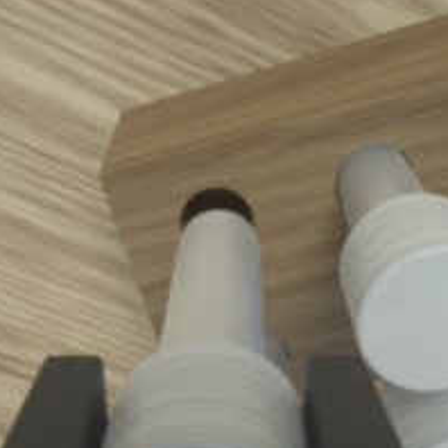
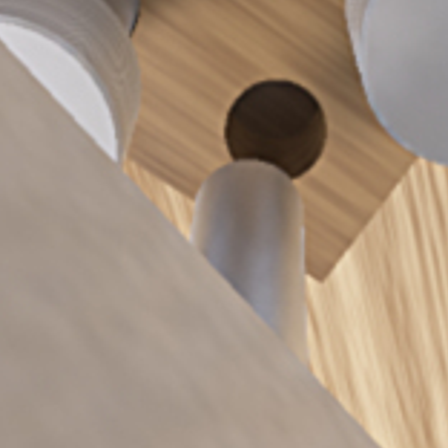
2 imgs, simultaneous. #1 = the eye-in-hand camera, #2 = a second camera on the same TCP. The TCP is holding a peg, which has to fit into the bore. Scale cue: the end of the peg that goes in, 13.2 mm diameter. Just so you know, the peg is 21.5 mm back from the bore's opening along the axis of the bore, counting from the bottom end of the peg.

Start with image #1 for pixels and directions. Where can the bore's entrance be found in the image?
[217, 224]

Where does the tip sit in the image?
[219, 248]

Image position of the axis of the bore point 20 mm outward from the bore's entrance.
[216, 268]

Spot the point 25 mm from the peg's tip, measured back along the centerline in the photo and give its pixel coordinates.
[214, 312]

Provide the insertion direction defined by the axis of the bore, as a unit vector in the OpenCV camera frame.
[0.00, -0.59, 0.81]

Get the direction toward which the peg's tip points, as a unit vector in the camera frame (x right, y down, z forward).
[0.02, -0.55, 0.83]

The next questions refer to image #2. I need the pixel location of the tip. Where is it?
[248, 209]

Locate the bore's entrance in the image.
[275, 132]

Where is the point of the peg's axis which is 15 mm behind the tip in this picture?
[245, 266]

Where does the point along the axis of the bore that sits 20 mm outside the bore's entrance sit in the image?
[277, 185]

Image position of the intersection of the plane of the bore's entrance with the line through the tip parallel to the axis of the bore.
[250, 150]

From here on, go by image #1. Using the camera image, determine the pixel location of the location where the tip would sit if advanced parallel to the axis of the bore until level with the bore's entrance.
[219, 202]

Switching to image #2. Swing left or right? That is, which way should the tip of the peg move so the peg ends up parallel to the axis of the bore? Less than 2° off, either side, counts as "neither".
neither

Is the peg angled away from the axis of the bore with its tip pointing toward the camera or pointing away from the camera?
Toward

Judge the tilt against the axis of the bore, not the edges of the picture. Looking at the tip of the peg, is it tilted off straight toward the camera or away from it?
Toward

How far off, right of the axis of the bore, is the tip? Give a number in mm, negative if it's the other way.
-3.5

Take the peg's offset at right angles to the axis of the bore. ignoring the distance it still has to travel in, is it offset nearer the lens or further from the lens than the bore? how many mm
further from the lens, 2.5 mm

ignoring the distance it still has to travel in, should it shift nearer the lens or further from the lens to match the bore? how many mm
nearer the lens, 2.5 mm

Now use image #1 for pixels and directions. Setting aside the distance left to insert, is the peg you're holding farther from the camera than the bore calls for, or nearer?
Nearer
